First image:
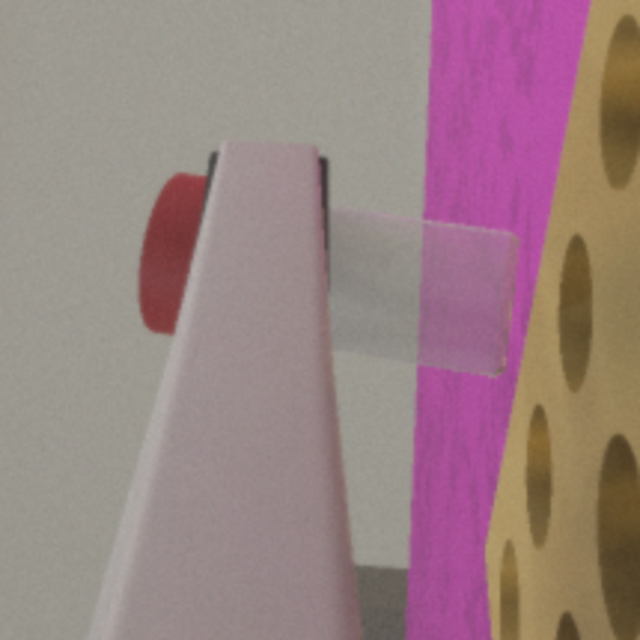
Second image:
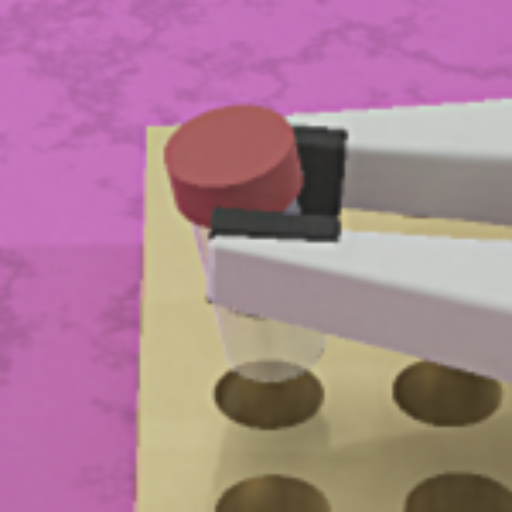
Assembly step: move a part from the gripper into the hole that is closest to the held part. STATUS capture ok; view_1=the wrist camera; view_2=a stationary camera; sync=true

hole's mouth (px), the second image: (268, 394)
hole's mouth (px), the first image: (574, 312)
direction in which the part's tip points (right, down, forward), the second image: [0.17, 0.71, 0.68]

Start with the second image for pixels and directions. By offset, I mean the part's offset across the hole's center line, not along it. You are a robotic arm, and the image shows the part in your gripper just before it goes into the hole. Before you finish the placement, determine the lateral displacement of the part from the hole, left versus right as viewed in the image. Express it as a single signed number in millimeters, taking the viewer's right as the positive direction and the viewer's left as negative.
+1.4 mm

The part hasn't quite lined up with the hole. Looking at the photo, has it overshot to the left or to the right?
It has overshot to the right.
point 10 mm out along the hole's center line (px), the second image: (269, 348)
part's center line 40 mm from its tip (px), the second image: (233, 165)
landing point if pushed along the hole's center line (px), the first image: (578, 310)
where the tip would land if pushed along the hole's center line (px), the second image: (277, 387)

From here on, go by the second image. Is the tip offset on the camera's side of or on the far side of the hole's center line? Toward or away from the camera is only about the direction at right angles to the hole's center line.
far side

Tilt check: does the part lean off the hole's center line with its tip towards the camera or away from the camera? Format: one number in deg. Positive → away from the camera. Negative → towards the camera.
4

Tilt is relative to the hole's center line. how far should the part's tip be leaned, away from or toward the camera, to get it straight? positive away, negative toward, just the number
-4°
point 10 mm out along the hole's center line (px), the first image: (492, 306)
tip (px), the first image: (511, 305)
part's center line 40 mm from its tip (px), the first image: (200, 256)

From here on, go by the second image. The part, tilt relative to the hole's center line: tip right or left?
right

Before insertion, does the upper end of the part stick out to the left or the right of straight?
left
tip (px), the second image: (277, 350)
